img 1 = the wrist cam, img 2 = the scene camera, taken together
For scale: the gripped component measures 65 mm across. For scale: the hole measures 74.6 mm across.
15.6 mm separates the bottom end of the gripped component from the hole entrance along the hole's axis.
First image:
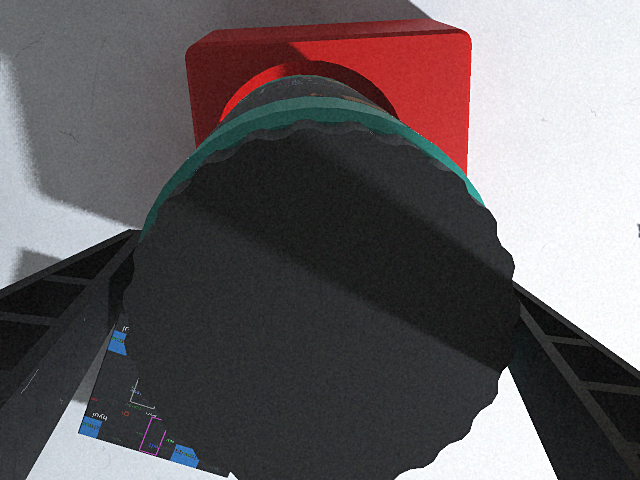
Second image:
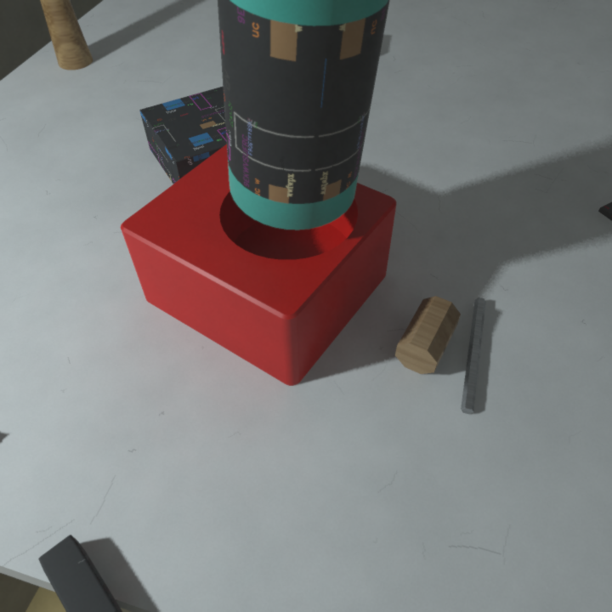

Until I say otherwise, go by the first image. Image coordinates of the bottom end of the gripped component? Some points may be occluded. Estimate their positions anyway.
[304, 167]
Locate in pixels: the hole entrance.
[309, 160]
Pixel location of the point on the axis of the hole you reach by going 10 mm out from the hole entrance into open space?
[310, 167]
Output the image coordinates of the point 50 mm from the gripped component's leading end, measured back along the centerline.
[308, 198]
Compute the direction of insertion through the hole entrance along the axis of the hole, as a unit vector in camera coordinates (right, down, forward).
[-0.03, -0.38, 0.93]
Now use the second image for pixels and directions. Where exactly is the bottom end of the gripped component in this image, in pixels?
[292, 186]
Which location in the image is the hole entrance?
[288, 210]
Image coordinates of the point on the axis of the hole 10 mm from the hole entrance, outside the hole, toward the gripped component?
[288, 195]
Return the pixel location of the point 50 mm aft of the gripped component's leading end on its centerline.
[297, 102]
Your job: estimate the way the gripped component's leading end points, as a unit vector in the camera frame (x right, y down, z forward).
[-0.08, 0.58, 0.81]
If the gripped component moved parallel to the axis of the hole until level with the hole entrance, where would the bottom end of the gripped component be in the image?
[293, 209]
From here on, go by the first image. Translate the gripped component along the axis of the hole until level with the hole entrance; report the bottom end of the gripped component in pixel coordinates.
[304, 156]
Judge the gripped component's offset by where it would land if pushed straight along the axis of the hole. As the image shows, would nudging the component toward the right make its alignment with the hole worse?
No
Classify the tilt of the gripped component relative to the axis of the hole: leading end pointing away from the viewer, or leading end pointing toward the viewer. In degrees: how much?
away, 6°
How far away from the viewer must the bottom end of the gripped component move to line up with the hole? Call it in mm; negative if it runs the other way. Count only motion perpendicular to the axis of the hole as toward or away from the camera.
+2
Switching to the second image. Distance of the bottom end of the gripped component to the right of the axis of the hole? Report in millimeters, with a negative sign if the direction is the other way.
+3
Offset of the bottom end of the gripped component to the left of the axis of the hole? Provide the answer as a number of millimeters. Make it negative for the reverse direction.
-3
